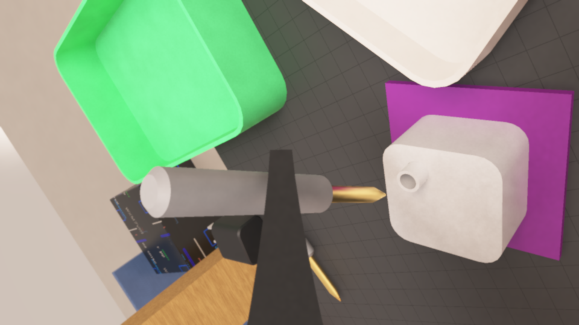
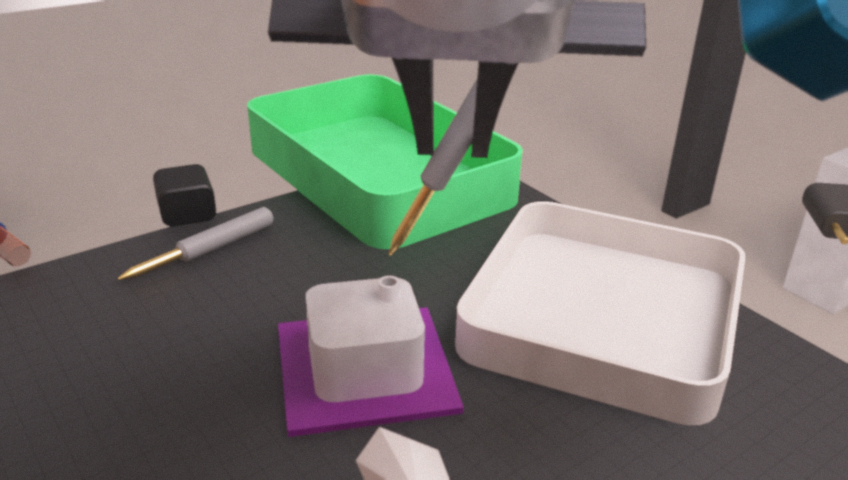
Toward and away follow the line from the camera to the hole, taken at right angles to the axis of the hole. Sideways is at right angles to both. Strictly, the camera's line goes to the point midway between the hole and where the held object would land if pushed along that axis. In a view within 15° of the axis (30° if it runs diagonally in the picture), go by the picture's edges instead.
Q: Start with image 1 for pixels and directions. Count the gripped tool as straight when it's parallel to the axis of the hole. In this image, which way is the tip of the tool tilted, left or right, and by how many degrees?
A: Right, 23 degrees

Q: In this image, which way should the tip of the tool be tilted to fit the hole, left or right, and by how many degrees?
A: Left, 23 degrees

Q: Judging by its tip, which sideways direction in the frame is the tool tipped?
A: Right

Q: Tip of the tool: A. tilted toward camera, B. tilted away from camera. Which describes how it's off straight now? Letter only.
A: B

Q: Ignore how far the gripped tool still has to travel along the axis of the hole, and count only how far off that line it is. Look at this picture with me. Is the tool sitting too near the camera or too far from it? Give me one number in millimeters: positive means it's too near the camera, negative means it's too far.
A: -1.4 mm

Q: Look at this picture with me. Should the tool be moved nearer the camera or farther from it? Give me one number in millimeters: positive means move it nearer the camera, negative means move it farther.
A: +1.4 mm

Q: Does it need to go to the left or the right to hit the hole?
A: right
